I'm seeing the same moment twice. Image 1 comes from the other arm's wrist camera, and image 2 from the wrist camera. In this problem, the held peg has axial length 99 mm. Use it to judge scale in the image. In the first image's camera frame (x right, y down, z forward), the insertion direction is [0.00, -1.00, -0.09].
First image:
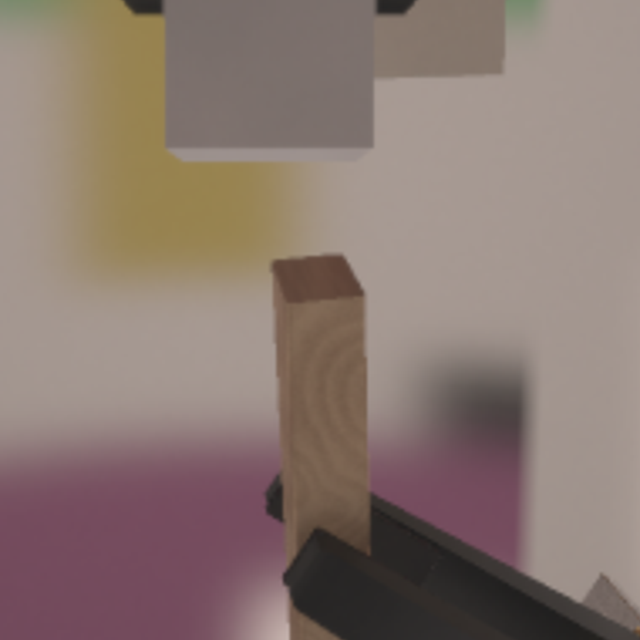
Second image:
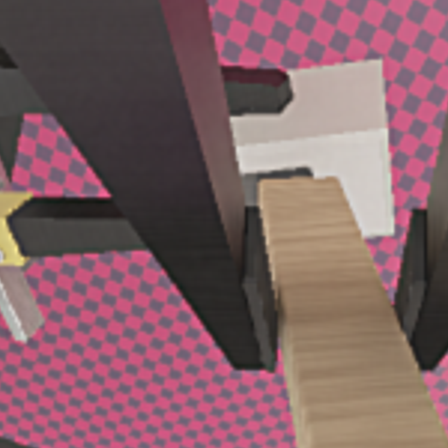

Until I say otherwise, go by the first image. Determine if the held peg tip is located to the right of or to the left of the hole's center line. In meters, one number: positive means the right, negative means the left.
0.0079
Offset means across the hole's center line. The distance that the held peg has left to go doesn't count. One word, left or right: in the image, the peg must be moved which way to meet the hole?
left
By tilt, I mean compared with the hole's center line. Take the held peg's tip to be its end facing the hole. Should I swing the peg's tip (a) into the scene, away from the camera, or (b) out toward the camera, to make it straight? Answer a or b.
a
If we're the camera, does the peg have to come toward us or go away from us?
toward us
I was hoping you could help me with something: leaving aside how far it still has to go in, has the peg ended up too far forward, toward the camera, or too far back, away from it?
back
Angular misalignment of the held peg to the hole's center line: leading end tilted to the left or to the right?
Left
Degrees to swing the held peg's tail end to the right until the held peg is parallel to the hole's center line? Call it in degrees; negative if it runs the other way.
-2.3
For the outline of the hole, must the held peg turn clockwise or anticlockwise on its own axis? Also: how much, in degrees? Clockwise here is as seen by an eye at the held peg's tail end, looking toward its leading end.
Anticlockwise, 7.6°
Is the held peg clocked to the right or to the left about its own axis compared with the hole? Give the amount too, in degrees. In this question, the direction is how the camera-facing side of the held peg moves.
Right, 7.6°
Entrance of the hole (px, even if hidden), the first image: (268, 144)
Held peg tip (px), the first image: (316, 277)
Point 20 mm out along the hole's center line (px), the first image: (268, 266)
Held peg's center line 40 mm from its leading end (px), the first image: (322, 476)
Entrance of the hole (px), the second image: (278, 200)
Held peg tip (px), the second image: (299, 208)
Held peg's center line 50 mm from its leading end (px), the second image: (330, 316)
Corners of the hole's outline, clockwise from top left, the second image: (235, 176), (311, 167), (319, 223), (246, 231)
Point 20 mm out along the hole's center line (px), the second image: (272, 237)
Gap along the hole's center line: 0.0239 m
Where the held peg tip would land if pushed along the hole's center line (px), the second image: (304, 165)
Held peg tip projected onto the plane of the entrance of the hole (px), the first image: (316, 139)
